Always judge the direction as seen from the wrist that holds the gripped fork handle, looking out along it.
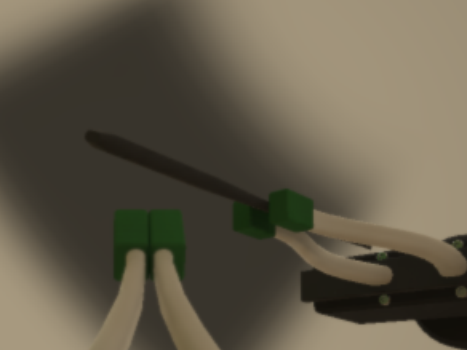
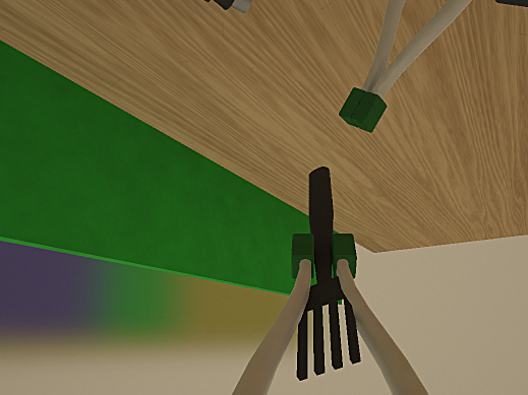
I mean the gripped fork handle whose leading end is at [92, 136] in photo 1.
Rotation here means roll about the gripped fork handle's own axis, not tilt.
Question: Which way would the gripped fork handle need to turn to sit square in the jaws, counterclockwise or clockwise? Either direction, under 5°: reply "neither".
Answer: Clockwise
